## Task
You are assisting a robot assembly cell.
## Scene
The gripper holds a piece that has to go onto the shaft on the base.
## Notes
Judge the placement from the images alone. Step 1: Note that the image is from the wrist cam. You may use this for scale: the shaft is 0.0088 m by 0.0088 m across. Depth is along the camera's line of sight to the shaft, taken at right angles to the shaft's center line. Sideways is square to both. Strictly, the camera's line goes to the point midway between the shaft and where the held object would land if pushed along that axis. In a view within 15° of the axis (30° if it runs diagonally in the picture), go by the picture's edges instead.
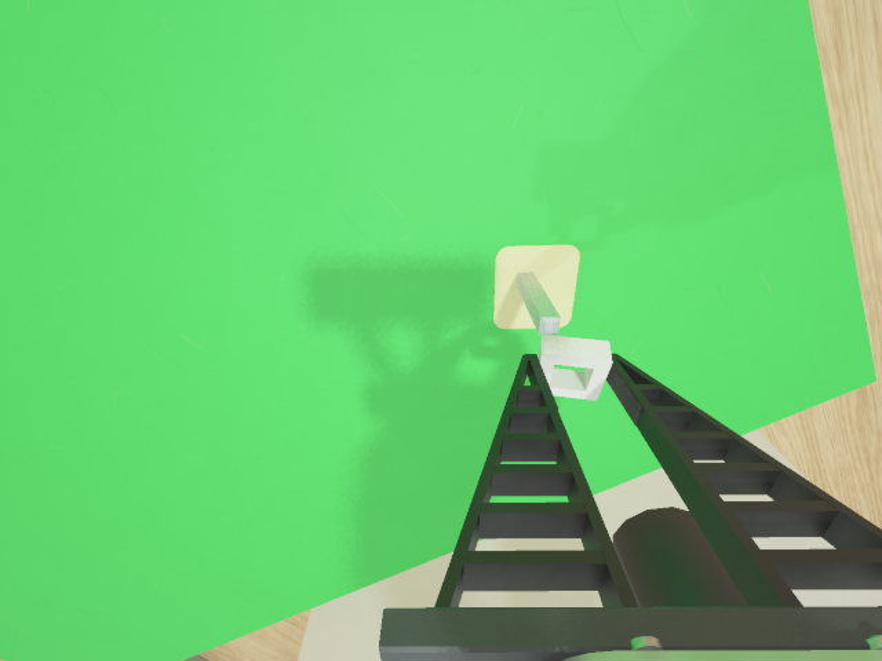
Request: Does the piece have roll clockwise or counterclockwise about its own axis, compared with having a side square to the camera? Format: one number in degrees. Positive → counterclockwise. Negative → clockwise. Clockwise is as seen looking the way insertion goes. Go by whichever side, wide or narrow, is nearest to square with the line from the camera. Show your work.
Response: Across its leading end, its midline runs from (538,355) to (602,362)
Square to the camera, that would run from (537,359) to (603,357)
So it's rolled about 12° clockwise
Answer: -12
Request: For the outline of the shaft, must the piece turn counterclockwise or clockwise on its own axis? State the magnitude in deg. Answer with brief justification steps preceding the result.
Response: Across its leading end, its midline runs from (538,355) to (602,362)
Matched to the shaft, that would run from (537,355) to (602,361)
So it's rolled about 1° clockwise
Answer: 1° counterclockwise
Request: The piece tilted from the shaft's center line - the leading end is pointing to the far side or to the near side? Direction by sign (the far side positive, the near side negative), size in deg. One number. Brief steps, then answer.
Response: Leading end at (569,358)
10 mm back along its center line: (570,379)
If it were straight, that would be at (577,373)
The difference has a component of 4.0 px to the far side
At about 2.28 px/mm, that's 4.0 / 2.28 = 1.8 mm
Its back end leans asin(1.8 / 10) = 10° that way, so its leading end points to the near side
Answer: -10
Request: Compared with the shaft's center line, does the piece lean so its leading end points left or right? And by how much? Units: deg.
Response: 18° right
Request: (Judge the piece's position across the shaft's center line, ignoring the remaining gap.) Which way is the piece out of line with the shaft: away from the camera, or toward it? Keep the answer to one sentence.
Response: It is out of line toward the camera.
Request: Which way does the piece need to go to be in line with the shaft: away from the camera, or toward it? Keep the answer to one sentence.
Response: It needs to go away from the camera.
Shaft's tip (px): (550,327)
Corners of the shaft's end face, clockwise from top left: (544,322), (557,322), (556,333), (543,333)
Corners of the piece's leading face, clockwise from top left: (542,333), (610,340), (594,380), (534,373)
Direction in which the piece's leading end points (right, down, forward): [0.18, -0.71, 0.68]
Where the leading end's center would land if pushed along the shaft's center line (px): (550,323)
